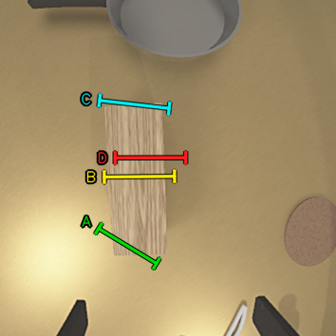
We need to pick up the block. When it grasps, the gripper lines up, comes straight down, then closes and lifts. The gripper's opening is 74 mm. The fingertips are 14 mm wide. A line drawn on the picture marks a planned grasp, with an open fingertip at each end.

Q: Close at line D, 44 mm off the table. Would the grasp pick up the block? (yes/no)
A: no
